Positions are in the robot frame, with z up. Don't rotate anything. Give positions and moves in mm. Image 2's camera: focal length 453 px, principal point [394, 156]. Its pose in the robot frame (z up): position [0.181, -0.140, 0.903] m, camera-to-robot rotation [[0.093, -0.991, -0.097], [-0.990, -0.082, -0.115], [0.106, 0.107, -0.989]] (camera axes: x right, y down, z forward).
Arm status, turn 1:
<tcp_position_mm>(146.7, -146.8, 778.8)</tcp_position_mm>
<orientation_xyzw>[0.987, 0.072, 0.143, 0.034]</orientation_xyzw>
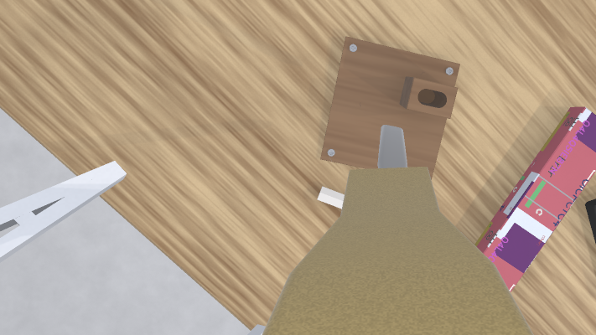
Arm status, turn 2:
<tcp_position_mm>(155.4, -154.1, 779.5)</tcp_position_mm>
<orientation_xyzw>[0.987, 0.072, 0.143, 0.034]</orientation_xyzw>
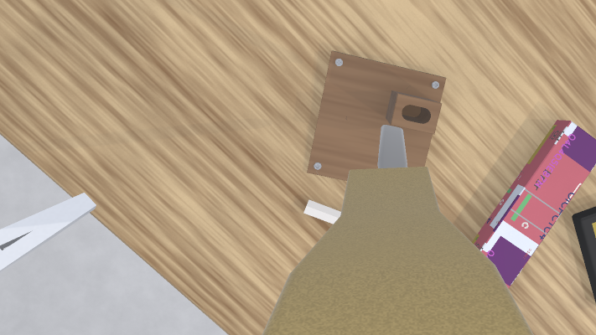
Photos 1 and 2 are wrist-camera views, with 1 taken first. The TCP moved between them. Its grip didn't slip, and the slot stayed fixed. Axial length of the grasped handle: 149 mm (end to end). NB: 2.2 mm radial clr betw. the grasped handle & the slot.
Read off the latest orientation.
[0.987, 0.072, 0.143, 0.034]
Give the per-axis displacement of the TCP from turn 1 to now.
(8.7, -7.3, 0.7)
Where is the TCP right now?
(155.4, -154.1, 779.5)
